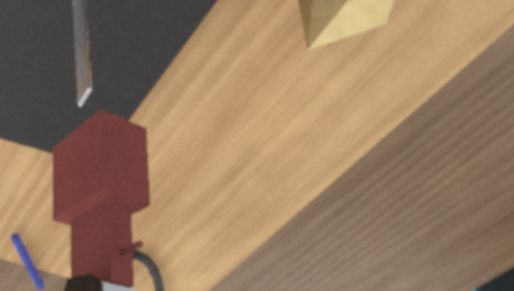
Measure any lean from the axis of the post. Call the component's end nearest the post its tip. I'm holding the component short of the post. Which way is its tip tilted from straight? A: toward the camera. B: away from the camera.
A
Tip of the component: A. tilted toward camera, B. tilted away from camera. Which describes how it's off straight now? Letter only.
A
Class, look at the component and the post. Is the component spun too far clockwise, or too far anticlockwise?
clockwise
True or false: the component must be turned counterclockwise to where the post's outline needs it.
True
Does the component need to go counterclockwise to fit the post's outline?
Yes
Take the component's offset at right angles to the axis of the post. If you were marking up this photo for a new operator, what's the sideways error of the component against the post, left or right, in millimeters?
Right, 2.4 mm
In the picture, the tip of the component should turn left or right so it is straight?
left
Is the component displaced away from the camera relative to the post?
No
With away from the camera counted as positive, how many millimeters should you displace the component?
3.5 mm
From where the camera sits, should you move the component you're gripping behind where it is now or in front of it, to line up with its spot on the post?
Behind
